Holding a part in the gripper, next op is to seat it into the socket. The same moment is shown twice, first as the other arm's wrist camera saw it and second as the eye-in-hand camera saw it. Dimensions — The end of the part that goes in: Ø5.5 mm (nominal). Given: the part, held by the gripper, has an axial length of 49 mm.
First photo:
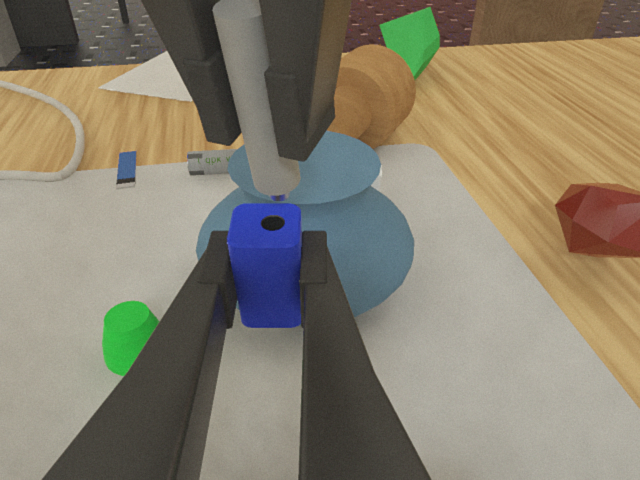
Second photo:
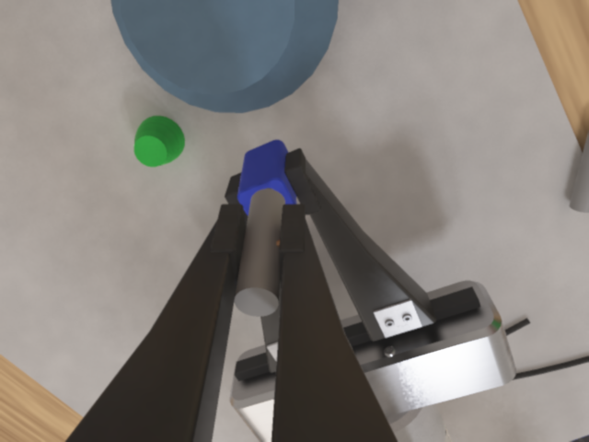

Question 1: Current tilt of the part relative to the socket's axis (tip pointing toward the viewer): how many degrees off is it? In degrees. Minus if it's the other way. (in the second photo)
6

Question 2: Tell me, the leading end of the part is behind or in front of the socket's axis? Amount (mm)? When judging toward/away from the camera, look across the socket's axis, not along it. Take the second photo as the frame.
in front, 6.0 mm

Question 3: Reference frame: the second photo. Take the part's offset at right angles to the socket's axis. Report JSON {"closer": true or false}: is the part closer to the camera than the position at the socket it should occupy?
{"closer": true}
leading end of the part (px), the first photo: (279, 194)
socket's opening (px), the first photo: (272, 222)
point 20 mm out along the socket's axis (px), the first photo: (267, 158)
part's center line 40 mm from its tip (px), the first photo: (252, 50)
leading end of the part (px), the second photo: (269, 193)
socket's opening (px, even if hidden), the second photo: (272, 201)
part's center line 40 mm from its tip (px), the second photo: (259, 278)
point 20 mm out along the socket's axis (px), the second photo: (270, 233)
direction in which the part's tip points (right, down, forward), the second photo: [0.03, -0.64, 0.76]
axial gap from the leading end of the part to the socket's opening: 4.6 mm
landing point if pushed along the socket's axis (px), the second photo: (269, 187)
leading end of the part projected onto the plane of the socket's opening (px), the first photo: (280, 208)
